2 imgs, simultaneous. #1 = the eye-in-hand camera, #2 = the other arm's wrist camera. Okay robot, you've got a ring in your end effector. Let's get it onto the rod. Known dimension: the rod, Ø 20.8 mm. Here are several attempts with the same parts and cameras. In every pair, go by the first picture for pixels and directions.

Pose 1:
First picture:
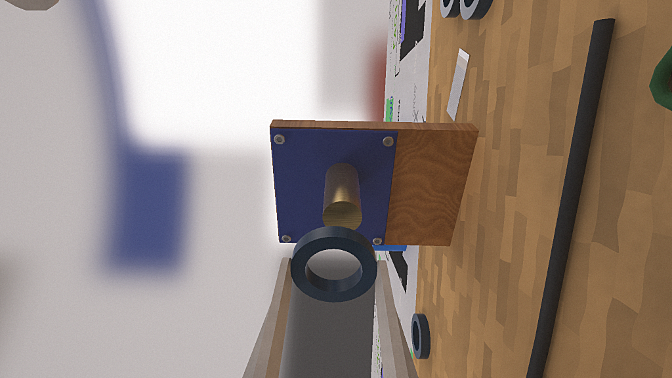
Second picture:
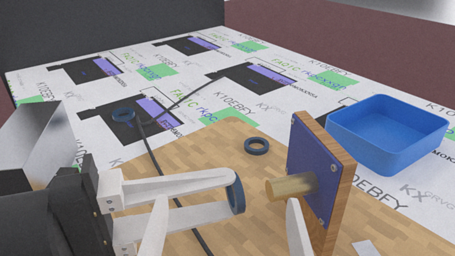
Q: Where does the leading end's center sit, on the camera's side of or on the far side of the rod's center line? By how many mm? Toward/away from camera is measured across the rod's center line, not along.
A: far side, 3.2 mm
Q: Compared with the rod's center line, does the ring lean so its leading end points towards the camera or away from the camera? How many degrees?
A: away, 1°
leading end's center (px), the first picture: [333, 259]
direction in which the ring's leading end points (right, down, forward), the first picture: [0.03, -0.49, 0.87]

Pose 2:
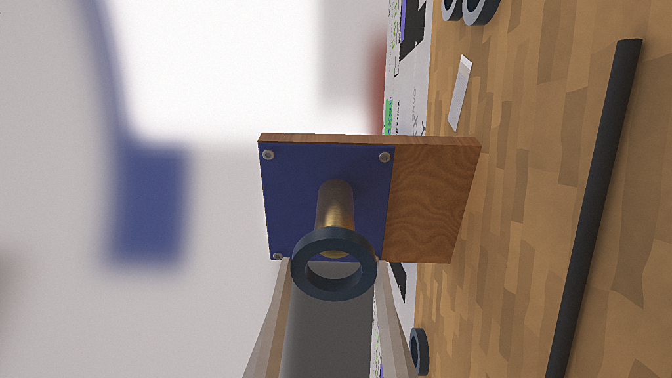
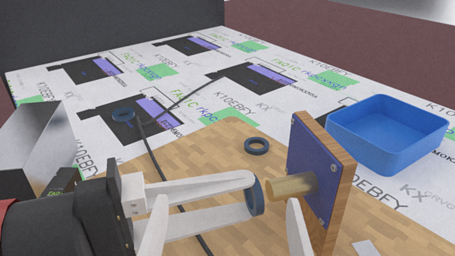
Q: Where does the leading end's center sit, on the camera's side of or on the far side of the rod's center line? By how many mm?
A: 0.0 mm
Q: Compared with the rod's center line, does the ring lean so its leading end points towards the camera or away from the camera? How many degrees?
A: 0°
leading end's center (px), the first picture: [333, 259]
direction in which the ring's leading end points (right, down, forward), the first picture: [0.03, -0.53, 0.85]

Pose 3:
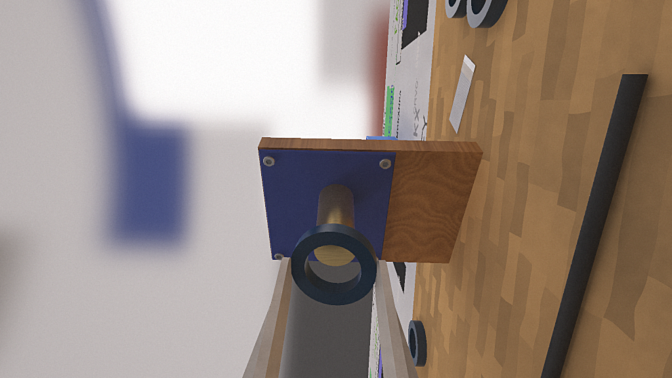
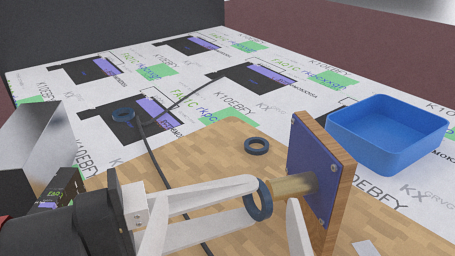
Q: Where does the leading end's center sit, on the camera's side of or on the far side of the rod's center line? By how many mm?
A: camera's side, 5.6 mm
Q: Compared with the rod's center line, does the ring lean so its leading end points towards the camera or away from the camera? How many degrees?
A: away, 14°
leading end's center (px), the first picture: [334, 260]
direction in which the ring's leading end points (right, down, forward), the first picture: [0.15, -0.37, 0.92]
